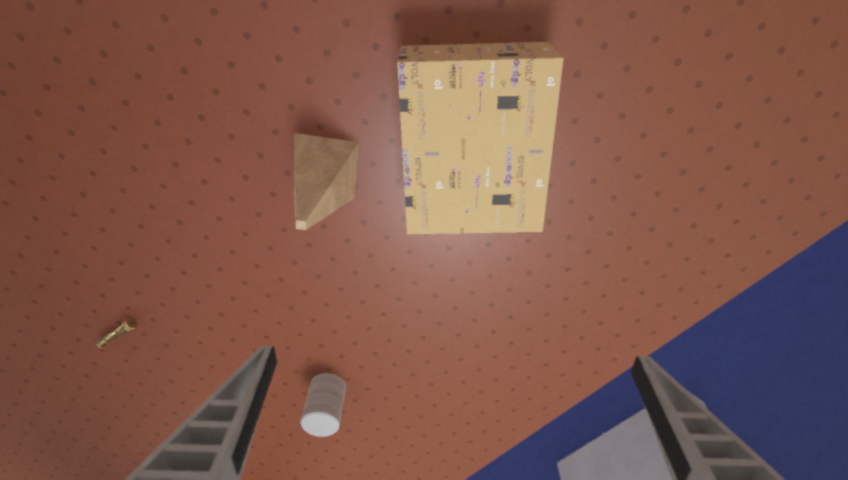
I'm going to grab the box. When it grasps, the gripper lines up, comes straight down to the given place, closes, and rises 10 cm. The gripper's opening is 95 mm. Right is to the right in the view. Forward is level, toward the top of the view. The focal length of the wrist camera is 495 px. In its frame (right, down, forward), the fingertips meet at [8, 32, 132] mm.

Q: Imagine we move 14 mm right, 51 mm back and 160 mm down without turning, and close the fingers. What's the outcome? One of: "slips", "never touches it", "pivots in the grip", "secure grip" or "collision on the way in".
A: slips
